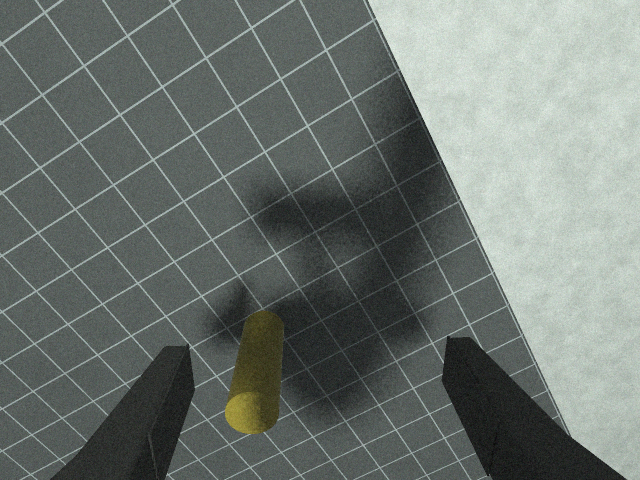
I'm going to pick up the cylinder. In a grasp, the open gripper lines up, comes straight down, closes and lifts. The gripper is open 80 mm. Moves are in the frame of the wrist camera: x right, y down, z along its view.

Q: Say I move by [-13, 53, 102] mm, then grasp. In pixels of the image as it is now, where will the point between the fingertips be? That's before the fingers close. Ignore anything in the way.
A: [296, 402]

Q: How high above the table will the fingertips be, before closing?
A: 59 mm

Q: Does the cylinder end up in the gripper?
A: No.
